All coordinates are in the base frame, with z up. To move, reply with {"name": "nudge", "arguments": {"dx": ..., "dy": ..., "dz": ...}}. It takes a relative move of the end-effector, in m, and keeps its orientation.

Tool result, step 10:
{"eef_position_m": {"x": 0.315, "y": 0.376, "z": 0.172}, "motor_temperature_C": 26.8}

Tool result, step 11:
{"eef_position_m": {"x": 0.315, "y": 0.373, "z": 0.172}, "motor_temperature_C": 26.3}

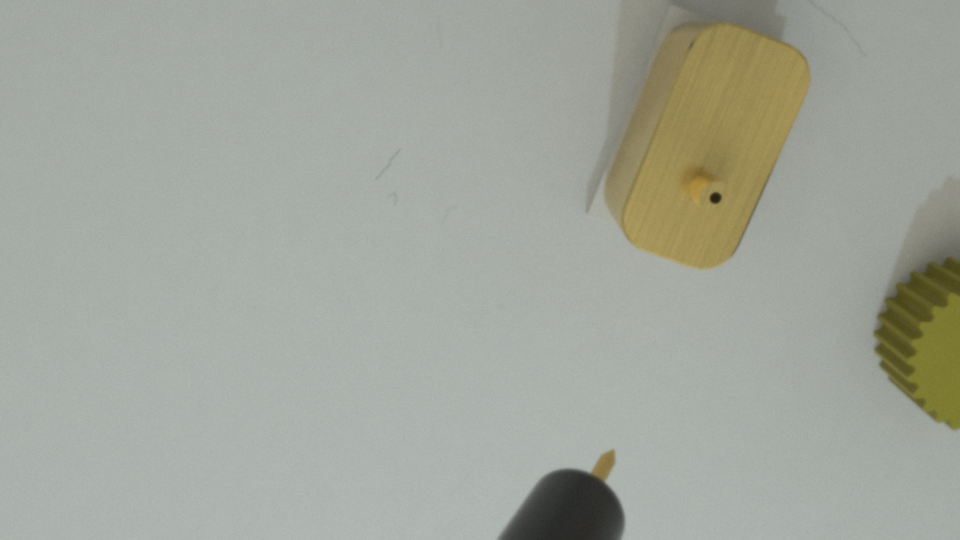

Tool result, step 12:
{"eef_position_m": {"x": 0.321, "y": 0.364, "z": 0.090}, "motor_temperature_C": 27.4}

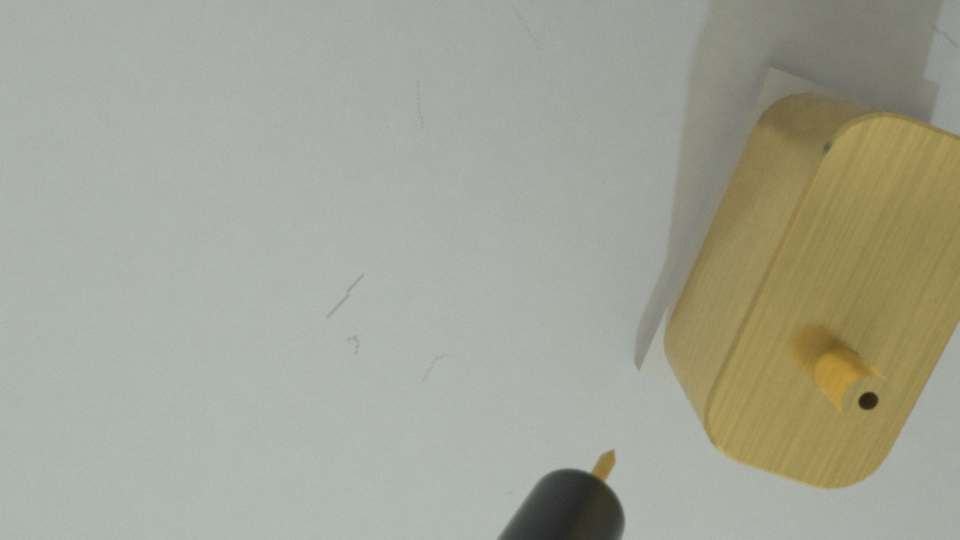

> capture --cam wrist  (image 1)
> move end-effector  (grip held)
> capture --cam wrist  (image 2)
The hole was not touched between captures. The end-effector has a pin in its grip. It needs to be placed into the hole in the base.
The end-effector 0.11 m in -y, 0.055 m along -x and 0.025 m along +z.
{"name": "nudge", "arguments": {"dx": -0.055, "dy": -0.110, "dz": 0.025}}

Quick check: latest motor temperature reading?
27.4 C

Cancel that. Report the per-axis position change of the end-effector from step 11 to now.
{"x": 0.006, "y": -0.009, "z": -0.082}
